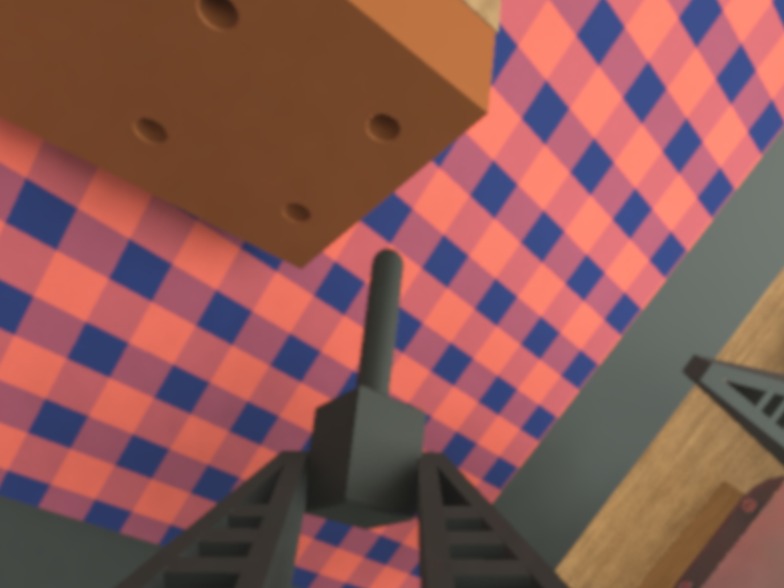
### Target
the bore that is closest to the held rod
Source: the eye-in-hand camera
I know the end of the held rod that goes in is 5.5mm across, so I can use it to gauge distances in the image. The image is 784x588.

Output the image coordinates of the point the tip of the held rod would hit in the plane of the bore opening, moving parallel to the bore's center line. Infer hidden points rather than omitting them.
(404, 126)
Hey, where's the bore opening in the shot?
(383, 128)
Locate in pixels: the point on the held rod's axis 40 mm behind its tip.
(362, 474)
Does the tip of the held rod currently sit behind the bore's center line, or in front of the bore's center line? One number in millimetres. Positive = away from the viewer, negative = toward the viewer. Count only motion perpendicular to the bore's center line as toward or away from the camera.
-1.3
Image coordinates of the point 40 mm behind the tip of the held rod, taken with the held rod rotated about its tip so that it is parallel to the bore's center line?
(362, 474)
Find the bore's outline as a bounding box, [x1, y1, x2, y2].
[367, 115, 399, 141]
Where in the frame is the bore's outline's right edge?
(399, 131)
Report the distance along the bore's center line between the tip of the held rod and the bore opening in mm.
26.1 mm
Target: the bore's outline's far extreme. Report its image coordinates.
(382, 141)
